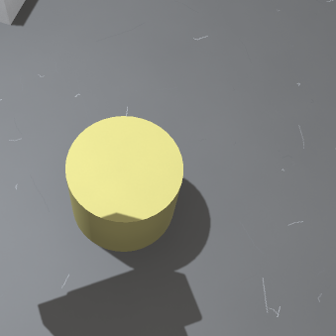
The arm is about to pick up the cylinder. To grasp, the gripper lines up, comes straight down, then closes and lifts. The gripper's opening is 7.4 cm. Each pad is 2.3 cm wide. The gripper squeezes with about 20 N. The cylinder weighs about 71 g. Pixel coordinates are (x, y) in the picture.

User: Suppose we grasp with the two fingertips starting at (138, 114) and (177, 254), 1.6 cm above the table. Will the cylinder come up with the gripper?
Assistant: Yes.
